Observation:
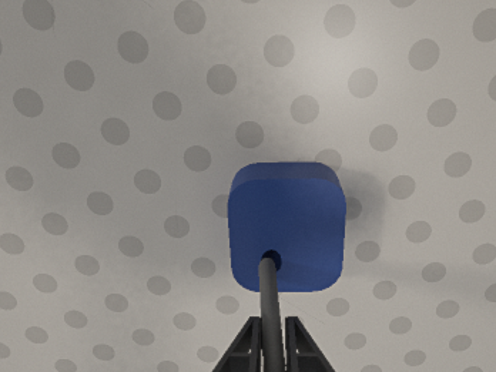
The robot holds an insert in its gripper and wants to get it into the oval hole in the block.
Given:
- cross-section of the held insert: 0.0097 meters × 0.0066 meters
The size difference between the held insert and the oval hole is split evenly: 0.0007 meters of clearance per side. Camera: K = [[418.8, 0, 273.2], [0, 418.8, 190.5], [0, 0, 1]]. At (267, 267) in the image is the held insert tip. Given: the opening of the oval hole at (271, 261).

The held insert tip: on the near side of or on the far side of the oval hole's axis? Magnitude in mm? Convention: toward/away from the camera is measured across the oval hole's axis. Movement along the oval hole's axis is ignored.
far side, 2.6 mm
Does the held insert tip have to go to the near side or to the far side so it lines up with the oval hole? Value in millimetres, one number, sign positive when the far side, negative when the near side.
-2.6
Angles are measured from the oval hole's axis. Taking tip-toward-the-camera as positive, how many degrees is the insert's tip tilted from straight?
2 degrees
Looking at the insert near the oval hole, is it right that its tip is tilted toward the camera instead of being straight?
Yes
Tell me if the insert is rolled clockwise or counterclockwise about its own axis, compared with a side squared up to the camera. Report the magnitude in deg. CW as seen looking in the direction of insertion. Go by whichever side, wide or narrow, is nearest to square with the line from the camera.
clockwise, 3 deg
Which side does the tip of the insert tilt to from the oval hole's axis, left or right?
left
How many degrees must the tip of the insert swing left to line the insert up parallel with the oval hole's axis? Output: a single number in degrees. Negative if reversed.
-3
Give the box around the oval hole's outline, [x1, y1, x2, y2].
[261, 250, 281, 273]
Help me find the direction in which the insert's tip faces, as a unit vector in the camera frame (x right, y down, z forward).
[-0.06, -0.44, 0.90]
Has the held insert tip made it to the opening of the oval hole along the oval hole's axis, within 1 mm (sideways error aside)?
yes
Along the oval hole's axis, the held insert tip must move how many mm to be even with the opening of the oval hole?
0.4 mm
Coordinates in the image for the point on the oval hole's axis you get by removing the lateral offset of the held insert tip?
(271, 262)
